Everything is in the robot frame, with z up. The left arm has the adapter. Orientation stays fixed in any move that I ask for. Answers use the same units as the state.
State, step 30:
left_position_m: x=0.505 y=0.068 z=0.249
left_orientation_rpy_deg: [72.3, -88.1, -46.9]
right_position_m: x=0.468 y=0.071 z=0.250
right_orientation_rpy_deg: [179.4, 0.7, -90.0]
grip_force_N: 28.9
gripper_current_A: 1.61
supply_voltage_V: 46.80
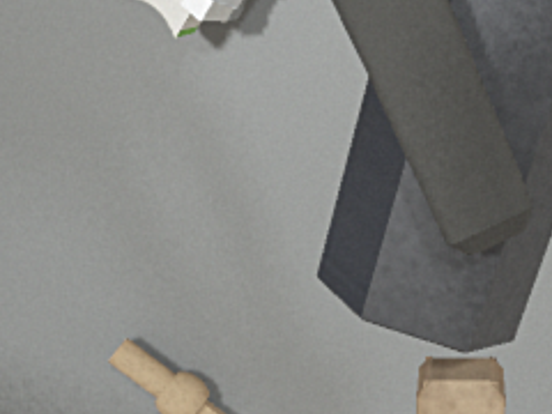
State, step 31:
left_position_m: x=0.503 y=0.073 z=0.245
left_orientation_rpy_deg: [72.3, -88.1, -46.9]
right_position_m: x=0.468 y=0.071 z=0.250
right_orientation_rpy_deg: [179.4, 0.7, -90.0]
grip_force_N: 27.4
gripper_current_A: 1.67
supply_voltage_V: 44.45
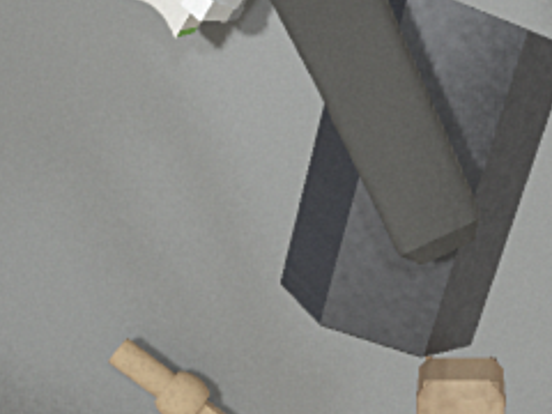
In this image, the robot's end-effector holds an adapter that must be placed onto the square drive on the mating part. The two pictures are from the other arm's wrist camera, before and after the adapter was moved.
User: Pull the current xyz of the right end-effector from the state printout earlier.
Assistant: x=0.468 y=0.071 z=0.250
